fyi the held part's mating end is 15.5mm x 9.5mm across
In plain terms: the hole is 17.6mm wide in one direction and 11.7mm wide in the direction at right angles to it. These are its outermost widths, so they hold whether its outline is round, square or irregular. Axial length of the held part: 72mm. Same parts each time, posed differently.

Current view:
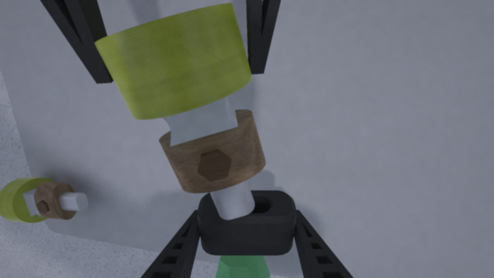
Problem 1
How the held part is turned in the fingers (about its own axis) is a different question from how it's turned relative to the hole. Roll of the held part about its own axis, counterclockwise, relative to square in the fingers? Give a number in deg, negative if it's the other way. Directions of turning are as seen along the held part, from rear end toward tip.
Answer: 0
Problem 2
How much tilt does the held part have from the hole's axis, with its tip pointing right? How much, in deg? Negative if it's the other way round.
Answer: 15
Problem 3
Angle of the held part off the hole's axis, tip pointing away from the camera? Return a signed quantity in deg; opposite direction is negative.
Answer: 0
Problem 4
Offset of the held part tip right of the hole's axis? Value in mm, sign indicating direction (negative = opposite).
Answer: -6.6
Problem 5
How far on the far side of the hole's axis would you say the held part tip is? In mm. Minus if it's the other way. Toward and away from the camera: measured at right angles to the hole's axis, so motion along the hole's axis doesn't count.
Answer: -8.8
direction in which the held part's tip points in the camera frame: [0.26, 0.86, 0.43]
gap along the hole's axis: 4.2 mm

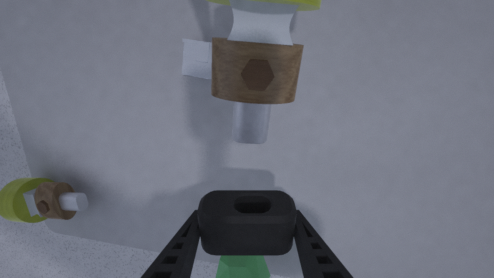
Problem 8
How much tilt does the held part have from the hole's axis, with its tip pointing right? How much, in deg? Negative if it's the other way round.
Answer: -4
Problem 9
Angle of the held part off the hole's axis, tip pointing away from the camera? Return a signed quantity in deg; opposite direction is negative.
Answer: -1
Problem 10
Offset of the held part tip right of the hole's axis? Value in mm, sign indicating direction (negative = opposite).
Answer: -1.7
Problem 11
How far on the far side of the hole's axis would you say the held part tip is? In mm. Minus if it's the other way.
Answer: 8.3
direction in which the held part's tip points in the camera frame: [-0.08, 0.90, 0.43]
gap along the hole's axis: 28.7 mm

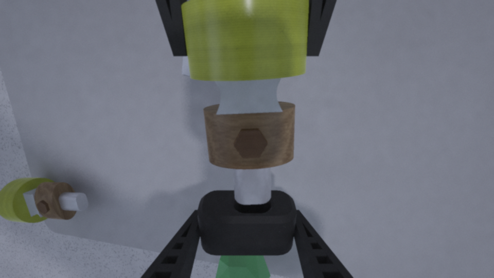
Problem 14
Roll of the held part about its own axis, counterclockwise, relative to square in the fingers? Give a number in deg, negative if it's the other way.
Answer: 0
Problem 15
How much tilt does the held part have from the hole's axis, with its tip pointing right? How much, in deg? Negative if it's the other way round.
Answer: 3
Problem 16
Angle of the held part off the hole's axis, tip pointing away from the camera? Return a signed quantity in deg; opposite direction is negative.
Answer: -6
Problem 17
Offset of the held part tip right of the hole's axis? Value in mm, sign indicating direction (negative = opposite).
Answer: 0.1
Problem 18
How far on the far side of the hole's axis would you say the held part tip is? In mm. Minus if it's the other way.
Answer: -5.1
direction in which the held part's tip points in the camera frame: [0.04, 0.93, 0.36]
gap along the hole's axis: 7.3 mm

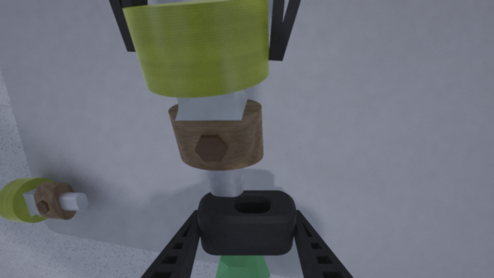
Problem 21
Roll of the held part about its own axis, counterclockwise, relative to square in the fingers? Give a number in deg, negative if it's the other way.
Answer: 1
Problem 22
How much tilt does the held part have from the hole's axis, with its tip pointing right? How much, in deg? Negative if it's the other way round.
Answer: 4
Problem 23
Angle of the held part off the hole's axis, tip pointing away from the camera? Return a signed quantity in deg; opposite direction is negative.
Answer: 6
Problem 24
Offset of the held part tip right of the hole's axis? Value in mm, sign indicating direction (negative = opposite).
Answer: -11.3
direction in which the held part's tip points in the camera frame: [0.07, 0.84, 0.53]
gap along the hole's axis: 7.9 mm

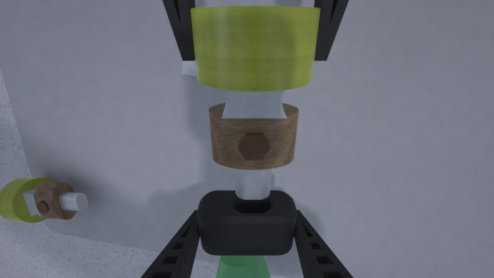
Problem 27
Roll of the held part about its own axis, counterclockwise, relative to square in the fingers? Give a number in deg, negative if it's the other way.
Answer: 0
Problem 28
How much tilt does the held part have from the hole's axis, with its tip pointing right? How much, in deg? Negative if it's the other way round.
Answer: 0
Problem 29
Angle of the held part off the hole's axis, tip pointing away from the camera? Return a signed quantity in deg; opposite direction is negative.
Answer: 0
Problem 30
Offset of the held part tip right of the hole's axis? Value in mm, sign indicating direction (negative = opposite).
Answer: 0.0
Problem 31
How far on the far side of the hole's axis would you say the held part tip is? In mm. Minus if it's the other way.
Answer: 0.0
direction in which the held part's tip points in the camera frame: [0.00, 0.89, 0.45]
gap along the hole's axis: 5.7 mm

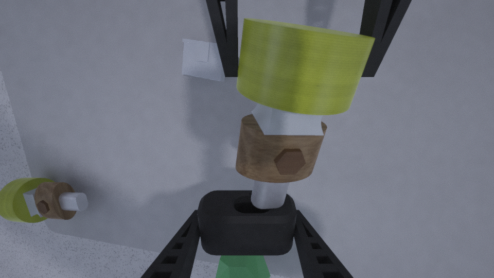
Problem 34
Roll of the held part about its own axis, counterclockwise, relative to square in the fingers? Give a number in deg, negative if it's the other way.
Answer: 13
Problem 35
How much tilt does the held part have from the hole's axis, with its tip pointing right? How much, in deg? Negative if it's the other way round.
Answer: -8
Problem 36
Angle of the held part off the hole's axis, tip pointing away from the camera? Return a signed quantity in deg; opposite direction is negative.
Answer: 2
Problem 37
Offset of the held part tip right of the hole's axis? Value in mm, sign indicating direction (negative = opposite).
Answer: 6.8
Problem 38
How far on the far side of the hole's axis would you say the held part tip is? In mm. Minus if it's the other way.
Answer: -0.1
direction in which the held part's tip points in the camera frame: [-0.13, 0.87, 0.48]
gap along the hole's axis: 1.5 mm
